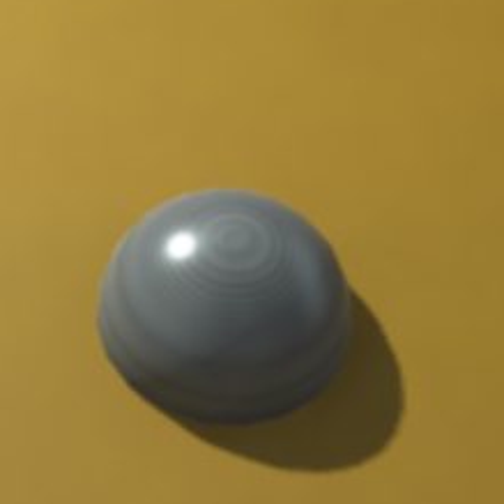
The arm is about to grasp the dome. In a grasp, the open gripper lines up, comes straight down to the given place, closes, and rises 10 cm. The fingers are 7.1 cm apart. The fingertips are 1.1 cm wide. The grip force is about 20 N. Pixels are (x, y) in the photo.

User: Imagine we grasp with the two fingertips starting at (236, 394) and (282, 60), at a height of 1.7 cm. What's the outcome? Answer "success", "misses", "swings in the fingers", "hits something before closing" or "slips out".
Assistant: slips out
